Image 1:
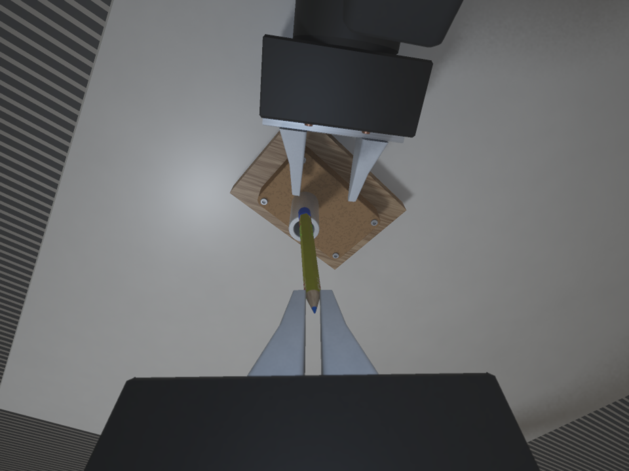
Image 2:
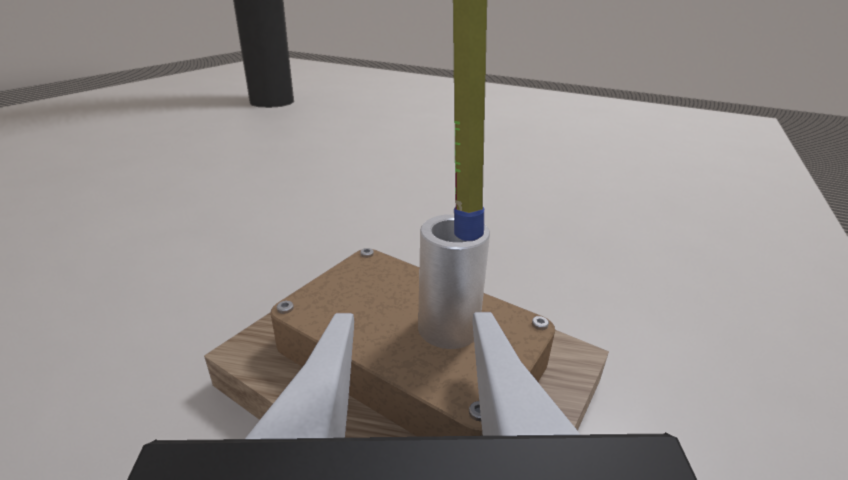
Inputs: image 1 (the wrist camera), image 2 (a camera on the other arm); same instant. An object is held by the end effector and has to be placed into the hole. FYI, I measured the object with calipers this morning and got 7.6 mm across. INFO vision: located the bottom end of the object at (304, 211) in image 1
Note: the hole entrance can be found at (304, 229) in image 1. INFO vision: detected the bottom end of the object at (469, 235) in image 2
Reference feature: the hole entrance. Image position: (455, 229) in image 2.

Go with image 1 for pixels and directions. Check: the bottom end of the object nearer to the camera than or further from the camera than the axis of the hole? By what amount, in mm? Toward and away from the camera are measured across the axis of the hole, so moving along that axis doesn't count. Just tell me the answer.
18.1 mm nearer
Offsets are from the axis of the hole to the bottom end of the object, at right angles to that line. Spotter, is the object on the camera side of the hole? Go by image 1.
Yes
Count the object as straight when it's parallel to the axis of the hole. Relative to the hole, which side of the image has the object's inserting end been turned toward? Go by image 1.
Left
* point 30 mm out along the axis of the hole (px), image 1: (302, 255)
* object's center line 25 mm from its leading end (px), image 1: (306, 233)
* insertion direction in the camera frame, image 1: [-0.02, -0.55, 0.83]
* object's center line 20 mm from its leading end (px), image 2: (469, 161)
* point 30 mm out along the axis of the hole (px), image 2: (461, 130)
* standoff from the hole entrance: 8.3 mm
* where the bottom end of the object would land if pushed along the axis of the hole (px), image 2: (466, 263)
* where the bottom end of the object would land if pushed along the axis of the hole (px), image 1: (304, 205)
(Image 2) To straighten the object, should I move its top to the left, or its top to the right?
Top to the right
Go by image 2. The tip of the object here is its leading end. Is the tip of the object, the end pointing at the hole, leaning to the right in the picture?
Yes
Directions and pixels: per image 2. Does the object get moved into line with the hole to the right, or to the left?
left
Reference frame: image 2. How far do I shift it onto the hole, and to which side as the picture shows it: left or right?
3.9 mm to the left
